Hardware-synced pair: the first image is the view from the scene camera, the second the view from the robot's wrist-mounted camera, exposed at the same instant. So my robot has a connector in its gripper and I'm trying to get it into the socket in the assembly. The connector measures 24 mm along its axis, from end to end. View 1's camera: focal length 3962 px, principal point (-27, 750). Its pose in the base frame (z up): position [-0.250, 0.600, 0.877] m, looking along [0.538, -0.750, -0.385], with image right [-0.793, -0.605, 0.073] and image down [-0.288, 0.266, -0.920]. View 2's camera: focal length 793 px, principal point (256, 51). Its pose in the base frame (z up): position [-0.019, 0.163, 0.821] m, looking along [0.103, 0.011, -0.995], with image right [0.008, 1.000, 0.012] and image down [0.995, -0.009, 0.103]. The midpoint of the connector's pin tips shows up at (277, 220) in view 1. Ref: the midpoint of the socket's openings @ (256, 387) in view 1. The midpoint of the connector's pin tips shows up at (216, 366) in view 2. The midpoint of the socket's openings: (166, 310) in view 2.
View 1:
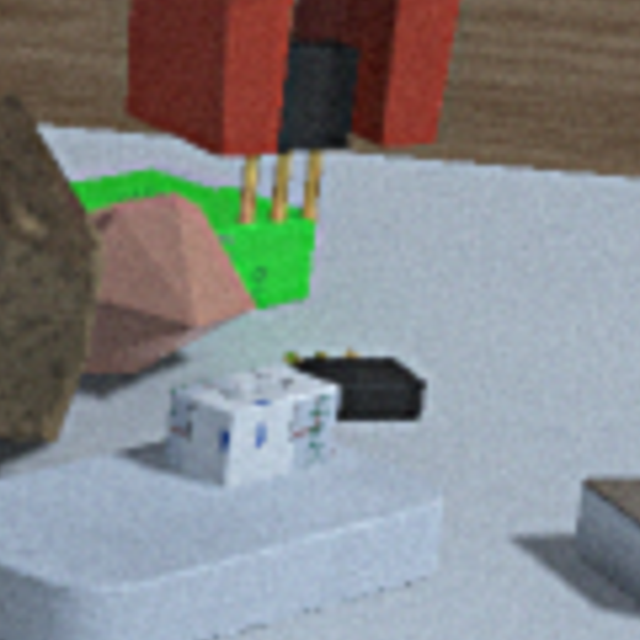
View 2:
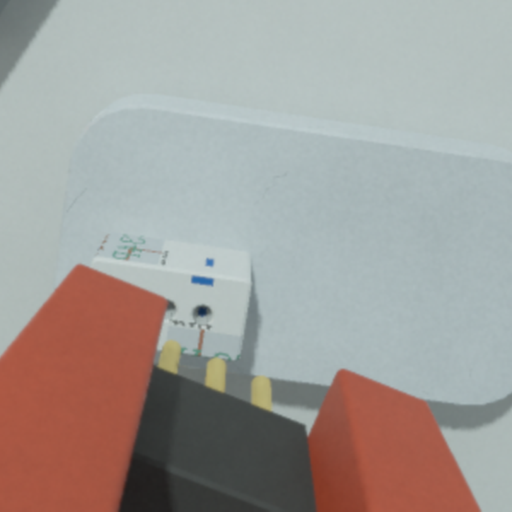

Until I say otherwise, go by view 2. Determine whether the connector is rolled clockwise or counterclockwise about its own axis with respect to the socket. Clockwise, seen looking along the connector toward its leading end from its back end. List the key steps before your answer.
Across its leading end, its midline runs from (163, 345) to (269, 387)
Matched to the socket, that would run from (159, 358) to (272, 374)
So it's rolled about 14° clockwise
=> clockwise
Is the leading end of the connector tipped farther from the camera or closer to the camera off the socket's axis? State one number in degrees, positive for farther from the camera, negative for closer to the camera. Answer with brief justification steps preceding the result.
If it were straight, the connector would be seen about 28° from end-on
It's seen about 28° from end-on
Its back end leans 28 - 28 = 0°
=> 0
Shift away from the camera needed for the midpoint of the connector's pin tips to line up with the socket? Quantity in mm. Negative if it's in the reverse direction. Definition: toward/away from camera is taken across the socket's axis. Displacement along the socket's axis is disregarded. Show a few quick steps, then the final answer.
View 2: leading end at (216, 366), socket at (166, 310)
View 1: leading end at (277, 220), socket at (256, 387)
Let g be the gap along the axis, d the offset away from view 2's camera, and s the offset to the right in view 2
s ≈ 7.0 mm
In view 2 it looks 4.3 mm out along the axis: 0.42 g + 0.91 d - 0.07 s = 4.3
In view 1 it looks 22.4 mm out along the axis: 0.96 g + 0.19 d - 0.22 s = 22.4
Solving: g = 26.3 mm, d = -6.9 mm
=> 6.9
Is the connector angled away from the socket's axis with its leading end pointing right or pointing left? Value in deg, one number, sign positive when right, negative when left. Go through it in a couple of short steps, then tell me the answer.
Leading end at (216, 366)
20 mm back along its center line: (206, 491)
If it were straight, that would be at (207, 491)
The difference has a component of 0.5 px left
At about 12.5 px/mm, that's 0.5 / 12.5 = 0.0 mm
Its back end leans asin(0.0 / 20) = 0° that way
=> 0
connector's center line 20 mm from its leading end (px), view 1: (293, 72)
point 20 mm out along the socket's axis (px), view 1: (270, 247)
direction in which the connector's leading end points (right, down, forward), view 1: [-0.08, 0.92, 0.38]
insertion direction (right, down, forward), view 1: [-0.07, 0.92, 0.39]
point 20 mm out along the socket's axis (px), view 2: (148, 386)
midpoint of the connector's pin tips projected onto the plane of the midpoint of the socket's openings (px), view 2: (223, 271)
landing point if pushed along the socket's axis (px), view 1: (257, 409)
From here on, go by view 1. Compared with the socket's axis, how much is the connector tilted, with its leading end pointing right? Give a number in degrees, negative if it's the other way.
0
